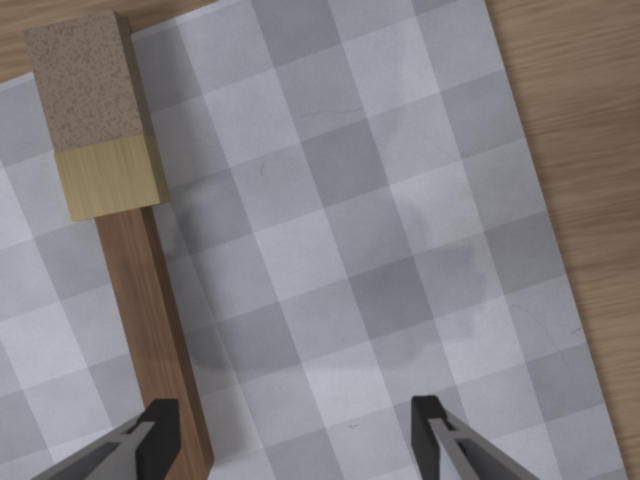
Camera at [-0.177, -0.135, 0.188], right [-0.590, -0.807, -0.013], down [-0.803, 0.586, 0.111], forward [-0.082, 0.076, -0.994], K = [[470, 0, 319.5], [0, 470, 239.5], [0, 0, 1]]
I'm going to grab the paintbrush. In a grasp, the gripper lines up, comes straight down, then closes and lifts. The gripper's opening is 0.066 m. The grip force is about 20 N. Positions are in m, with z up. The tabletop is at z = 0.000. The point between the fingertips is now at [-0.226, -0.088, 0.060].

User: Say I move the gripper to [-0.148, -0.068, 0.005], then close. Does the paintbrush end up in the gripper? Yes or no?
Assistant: Yes

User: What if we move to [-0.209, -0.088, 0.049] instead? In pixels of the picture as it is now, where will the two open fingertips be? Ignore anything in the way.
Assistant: [160, 364] and [373, 361]

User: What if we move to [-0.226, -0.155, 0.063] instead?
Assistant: [371, 291] and [617, 288]

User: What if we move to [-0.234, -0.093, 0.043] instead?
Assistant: [224, 410] and [427, 408]

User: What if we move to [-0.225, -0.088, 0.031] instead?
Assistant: [205, 382] and [394, 380]

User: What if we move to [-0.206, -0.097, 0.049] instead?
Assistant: [177, 341] and [393, 338]

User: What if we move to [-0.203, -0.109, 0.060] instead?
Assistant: [187, 320] and [424, 317]

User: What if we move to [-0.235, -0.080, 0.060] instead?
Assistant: [178, 463] and [405, 461]
